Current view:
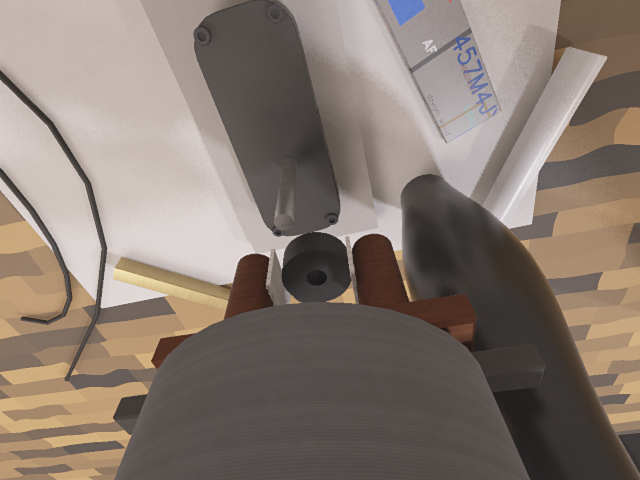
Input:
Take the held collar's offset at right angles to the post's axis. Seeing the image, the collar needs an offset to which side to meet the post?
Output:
The left

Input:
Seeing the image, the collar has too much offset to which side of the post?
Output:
The right

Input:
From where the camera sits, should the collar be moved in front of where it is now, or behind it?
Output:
in front
